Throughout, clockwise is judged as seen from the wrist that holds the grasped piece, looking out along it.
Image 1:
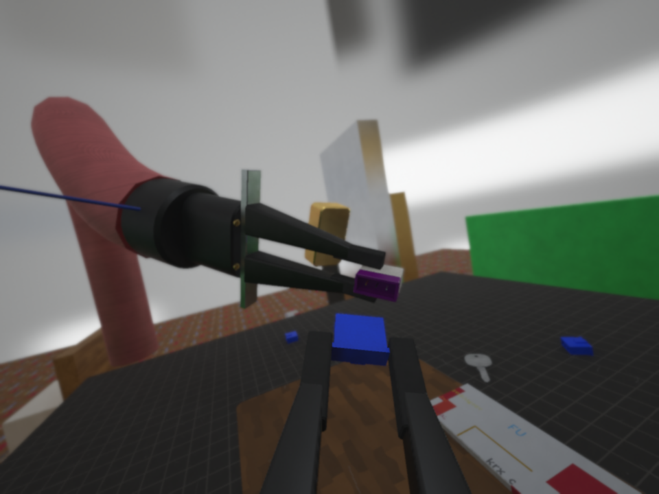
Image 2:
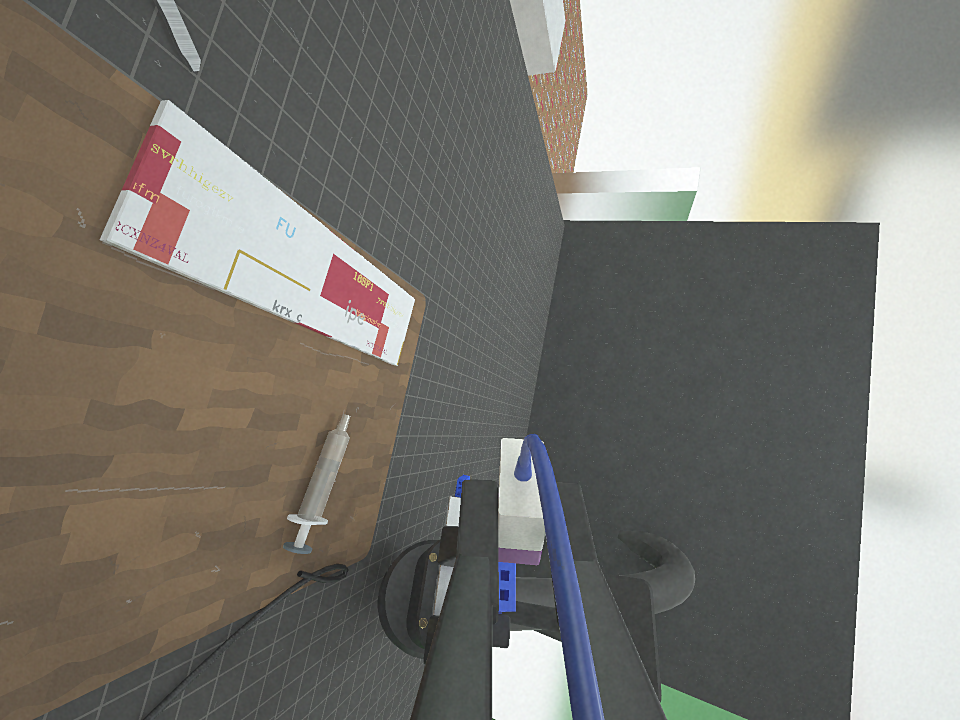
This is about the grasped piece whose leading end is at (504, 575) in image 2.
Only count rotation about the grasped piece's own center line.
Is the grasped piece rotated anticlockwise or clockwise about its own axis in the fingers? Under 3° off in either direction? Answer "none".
none
